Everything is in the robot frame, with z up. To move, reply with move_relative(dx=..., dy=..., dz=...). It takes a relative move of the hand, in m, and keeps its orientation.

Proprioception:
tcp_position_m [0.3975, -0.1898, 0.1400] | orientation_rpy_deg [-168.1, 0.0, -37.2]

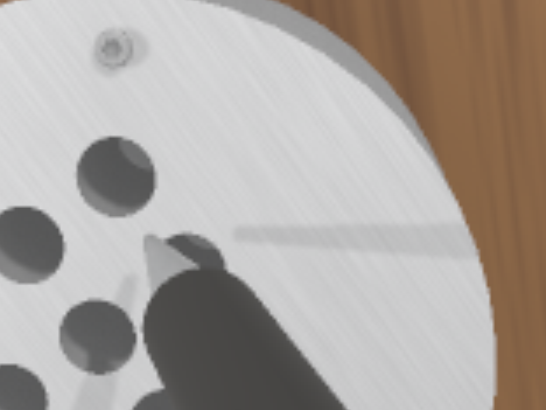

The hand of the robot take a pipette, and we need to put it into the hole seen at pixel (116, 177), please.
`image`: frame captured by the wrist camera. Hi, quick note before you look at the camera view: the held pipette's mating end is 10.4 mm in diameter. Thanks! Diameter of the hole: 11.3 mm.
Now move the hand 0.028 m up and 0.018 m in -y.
move_relative(dx=0.0000, dy=-0.0180, dz=0.0280)
